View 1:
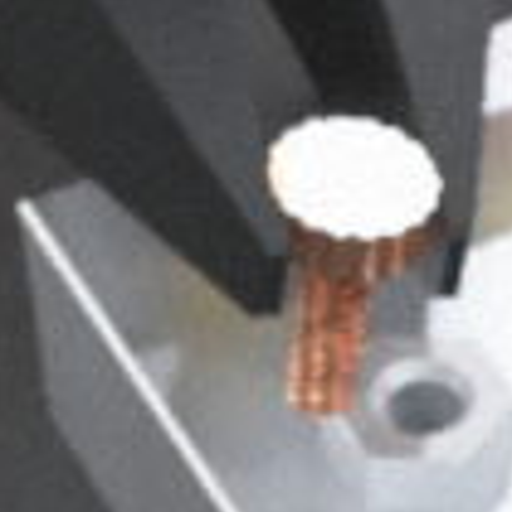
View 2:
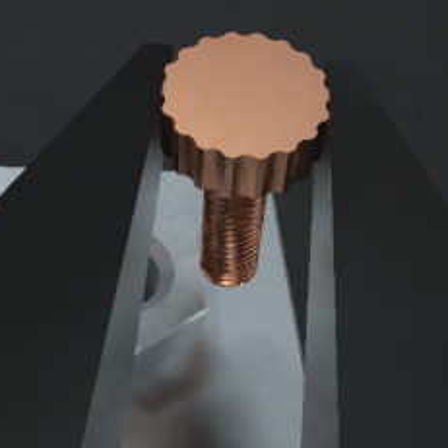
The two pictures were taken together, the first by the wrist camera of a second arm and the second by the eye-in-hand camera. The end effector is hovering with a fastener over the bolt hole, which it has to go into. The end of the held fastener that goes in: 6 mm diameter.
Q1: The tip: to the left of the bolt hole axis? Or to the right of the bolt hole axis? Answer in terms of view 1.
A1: left
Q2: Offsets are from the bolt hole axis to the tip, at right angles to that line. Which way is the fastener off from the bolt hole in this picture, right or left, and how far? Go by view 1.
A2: Left, 9 mm
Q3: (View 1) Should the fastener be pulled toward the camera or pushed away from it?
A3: pushed
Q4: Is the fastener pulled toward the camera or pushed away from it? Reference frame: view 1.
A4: pulled
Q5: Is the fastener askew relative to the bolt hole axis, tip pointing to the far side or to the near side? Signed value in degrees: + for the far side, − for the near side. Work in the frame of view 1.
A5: -1
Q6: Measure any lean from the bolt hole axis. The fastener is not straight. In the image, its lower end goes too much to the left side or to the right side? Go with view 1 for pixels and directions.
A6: left
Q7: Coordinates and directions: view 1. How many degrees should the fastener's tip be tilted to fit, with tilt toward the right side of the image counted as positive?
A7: 9°
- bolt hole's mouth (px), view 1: (422, 397)
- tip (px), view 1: (318, 396)
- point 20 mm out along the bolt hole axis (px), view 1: (419, 234)
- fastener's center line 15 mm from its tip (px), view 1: (338, 272)
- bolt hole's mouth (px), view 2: (127, 268)
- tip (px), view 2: (228, 263)
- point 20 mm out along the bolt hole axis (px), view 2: (157, 152)
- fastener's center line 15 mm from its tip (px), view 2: (237, 171)
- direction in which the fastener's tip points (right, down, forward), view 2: [-0.03, 0.72, 0.69]
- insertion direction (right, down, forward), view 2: [-0.18, 0.68, 0.71]
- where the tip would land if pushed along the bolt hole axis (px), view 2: (221, 282)
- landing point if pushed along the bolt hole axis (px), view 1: (320, 424)
